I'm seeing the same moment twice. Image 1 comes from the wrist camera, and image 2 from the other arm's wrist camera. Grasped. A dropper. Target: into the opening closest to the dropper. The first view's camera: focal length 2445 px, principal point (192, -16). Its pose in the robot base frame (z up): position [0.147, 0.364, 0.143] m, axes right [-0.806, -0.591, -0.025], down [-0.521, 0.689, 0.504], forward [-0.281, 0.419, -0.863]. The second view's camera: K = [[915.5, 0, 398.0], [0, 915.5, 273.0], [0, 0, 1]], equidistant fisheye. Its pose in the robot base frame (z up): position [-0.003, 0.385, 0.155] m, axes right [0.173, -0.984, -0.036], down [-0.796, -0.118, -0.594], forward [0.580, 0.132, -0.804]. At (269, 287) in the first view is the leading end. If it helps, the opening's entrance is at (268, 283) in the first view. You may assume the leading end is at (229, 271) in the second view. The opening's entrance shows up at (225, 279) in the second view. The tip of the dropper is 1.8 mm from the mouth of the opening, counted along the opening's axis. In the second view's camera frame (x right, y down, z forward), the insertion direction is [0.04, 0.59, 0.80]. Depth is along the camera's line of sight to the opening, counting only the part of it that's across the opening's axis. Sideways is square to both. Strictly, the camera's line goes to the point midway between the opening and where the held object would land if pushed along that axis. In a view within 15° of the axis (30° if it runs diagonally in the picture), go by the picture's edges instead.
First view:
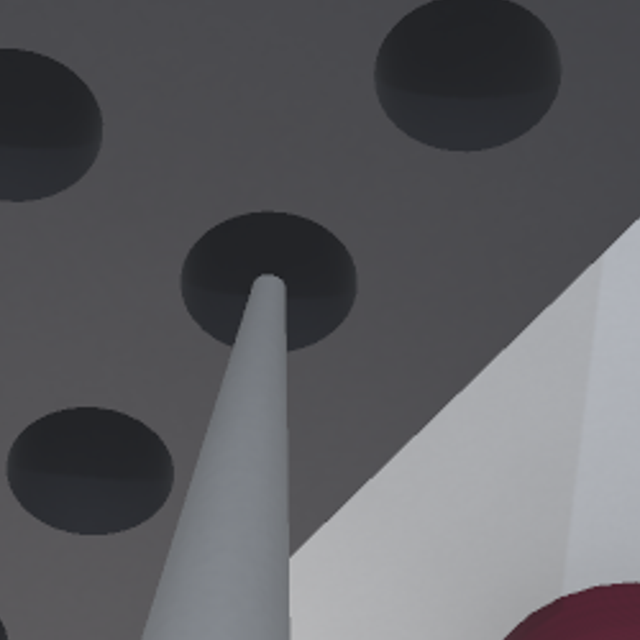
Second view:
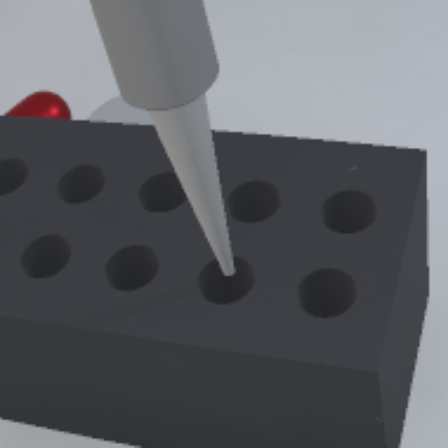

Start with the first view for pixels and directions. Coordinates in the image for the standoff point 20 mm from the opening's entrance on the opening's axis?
(269, 500)

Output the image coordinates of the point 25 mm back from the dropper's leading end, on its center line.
(227, 570)

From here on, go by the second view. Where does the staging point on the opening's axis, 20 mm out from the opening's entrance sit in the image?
(204, 211)

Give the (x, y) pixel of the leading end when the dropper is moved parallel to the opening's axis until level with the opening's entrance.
(231, 277)

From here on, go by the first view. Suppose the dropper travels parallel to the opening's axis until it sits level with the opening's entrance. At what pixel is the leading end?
(269, 270)

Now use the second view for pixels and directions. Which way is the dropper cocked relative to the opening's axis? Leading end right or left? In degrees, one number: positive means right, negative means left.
+1

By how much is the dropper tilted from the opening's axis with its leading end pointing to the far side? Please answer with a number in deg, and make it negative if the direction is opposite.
-5

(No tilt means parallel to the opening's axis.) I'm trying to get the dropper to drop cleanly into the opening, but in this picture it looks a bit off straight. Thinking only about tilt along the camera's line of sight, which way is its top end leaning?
Away from the camera

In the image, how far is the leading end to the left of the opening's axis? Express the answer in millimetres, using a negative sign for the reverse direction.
-1

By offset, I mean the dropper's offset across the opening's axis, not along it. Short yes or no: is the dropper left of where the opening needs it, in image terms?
No

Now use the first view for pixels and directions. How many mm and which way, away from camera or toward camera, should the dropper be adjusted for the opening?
1 mm away from the camera.

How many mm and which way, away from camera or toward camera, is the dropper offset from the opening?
1 mm toward the camera.
